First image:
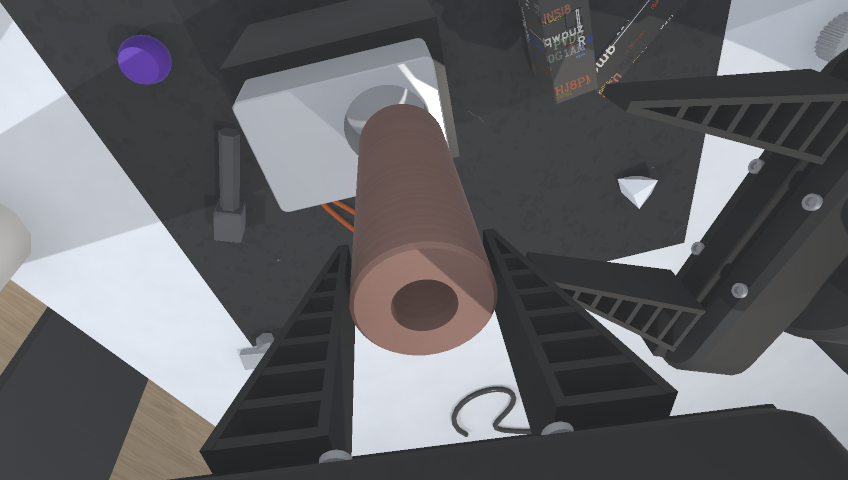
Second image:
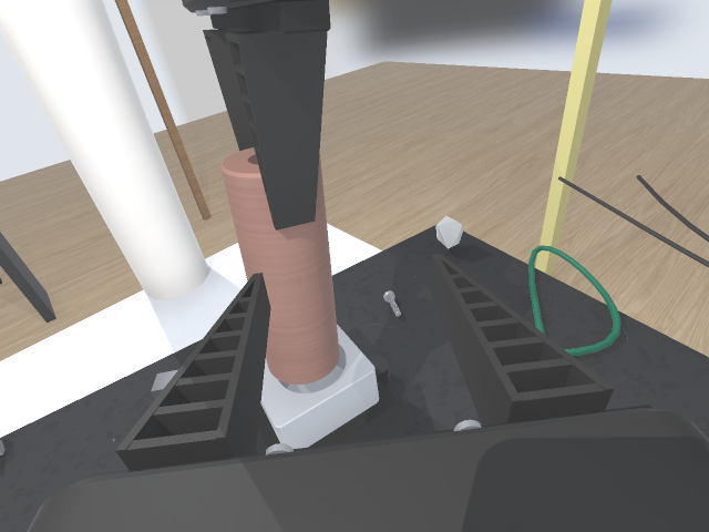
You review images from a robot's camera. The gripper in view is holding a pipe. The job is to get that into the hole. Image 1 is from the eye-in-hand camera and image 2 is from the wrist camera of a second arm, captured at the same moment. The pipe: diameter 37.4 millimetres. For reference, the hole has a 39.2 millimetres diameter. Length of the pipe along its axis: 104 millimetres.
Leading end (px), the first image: [402, 146]
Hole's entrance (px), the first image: [387, 127]
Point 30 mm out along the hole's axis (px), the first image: [392, 159]
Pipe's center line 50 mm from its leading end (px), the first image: [410, 201]
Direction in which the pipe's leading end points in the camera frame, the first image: [-0.09, -0.55, 0.83]
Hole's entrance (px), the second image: [311, 363]
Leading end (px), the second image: [303, 355]
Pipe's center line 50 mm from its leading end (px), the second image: [290, 276]
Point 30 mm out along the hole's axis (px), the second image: [300, 324]
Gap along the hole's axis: 13.1 mm
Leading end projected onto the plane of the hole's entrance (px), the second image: [308, 372]
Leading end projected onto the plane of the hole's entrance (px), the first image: [399, 133]
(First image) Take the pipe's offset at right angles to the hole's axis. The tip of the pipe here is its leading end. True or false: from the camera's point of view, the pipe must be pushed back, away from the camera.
False
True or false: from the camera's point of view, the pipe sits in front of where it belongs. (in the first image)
False
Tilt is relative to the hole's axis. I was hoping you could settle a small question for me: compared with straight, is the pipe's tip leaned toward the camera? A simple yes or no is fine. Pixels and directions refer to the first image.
No
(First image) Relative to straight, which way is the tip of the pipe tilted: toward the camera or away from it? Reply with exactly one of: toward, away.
away
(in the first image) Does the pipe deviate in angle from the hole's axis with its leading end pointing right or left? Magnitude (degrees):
Right, 1.1°
